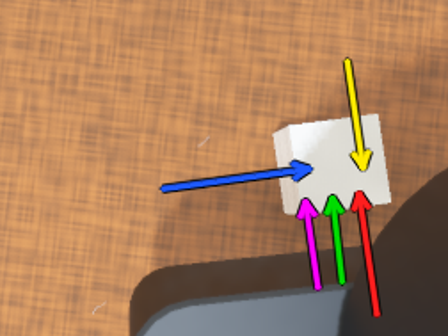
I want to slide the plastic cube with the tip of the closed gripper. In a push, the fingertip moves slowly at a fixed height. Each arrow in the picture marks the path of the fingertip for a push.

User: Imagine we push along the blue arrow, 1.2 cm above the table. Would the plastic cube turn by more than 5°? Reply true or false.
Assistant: false
